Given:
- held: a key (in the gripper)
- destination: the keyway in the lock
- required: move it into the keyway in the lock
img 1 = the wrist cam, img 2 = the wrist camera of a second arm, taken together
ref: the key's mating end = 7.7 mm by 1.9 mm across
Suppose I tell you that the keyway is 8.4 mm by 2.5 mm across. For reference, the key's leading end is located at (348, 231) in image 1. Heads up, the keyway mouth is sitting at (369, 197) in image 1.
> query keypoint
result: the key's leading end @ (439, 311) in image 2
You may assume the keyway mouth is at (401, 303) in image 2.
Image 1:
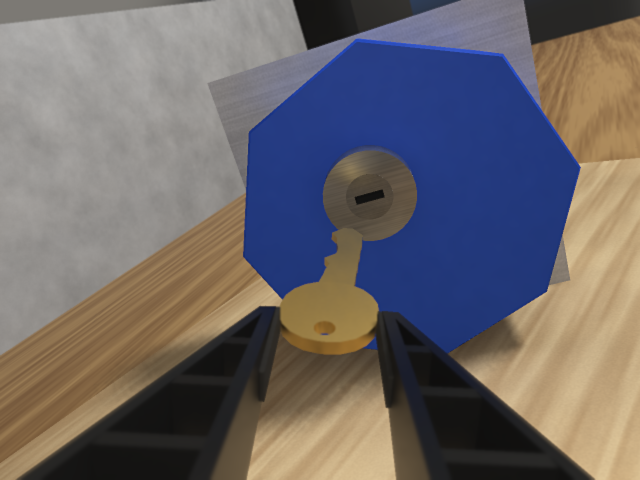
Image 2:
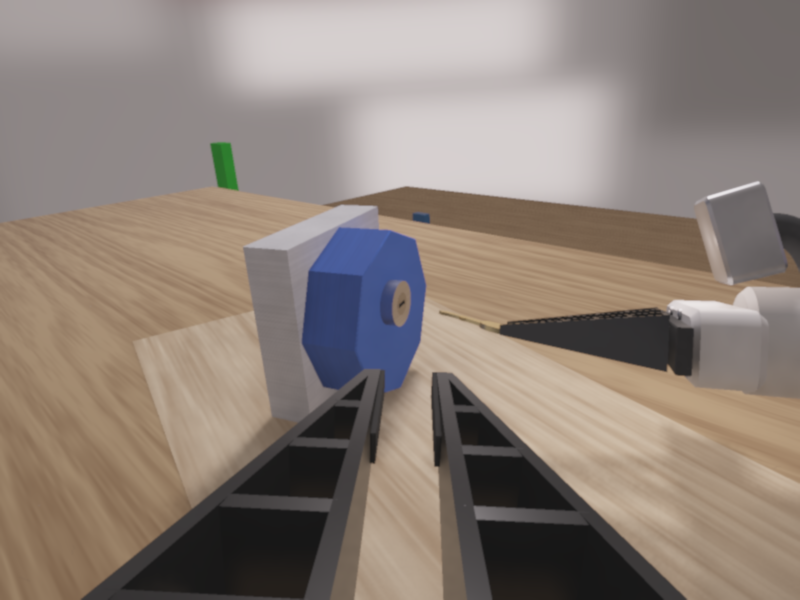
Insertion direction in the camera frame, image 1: [0.07, -0.35, 0.93]
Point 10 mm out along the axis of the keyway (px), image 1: (370, 207)
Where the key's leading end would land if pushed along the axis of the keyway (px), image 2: (397, 307)
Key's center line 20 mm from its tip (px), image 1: (338, 275)
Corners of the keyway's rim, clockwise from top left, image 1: (354, 196), (382, 189), (384, 197), (356, 204)

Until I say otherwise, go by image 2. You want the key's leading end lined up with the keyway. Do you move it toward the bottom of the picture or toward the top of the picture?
Up

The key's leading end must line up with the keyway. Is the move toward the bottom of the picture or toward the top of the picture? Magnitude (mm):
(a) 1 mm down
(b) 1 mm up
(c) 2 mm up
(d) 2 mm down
c

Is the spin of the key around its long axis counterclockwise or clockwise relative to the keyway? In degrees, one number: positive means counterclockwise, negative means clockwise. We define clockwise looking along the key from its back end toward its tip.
-19

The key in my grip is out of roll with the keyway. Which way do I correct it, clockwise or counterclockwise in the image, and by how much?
Counterclockwise, by 19°.

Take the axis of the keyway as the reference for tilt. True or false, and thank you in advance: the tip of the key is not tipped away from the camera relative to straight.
False

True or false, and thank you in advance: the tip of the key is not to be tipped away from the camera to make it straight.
True
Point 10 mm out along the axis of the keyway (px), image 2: (417, 305)
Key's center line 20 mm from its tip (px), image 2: (472, 321)
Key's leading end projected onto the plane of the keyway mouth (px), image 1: (350, 201)
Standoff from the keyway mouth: 26 mm

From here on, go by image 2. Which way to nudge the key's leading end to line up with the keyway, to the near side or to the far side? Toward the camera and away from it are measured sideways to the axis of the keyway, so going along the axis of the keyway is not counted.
Far side

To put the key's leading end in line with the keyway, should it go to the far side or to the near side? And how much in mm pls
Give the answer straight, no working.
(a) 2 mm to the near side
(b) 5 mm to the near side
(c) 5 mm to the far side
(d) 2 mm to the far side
c

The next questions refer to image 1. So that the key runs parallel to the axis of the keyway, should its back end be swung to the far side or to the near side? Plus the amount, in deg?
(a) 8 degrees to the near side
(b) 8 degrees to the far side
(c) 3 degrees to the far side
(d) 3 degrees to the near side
a
